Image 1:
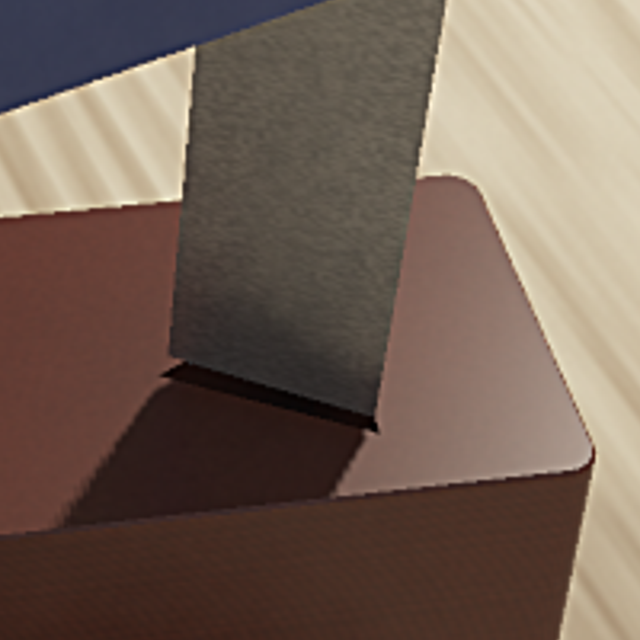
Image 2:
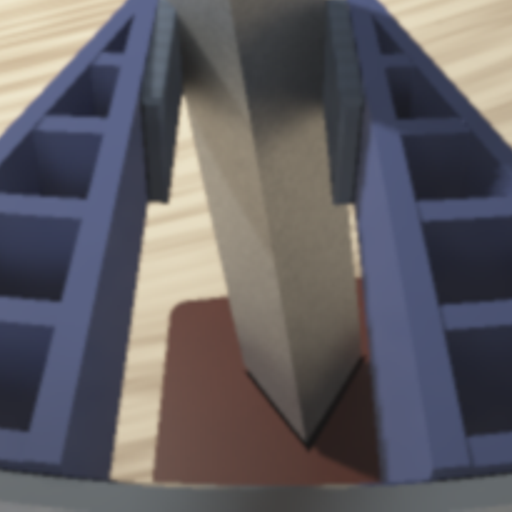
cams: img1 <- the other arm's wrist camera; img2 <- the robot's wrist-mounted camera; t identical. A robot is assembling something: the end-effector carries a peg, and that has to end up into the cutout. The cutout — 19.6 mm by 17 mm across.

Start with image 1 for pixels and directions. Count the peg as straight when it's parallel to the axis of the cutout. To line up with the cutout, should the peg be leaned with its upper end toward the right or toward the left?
Its upper end should be leaned toward the left.
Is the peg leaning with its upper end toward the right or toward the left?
Its upper end is leaning toward the right.
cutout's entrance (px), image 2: [306, 392]
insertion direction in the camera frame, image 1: [-0.03, 0.75, 0.66]
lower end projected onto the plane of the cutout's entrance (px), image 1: [287, 361]
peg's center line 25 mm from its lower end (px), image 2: [286, 283]
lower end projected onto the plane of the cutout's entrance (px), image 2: [305, 392]
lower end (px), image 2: [303, 385]
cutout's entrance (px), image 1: [288, 362]
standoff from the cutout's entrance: 2.0 mm
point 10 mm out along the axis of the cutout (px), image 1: [296, 273]
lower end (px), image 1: [289, 344]
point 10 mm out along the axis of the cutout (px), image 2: [295, 356]
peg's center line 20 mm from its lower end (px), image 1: [312, 170]
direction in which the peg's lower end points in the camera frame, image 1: [-0.05, 0.71, 0.71]
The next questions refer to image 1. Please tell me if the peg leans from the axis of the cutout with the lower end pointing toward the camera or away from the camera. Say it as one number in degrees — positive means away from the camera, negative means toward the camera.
+4
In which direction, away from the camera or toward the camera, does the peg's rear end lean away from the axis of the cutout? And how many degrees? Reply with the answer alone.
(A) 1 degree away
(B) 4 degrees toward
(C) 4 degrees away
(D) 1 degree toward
B
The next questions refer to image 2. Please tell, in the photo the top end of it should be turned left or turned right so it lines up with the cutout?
left
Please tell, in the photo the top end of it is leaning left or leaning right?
right
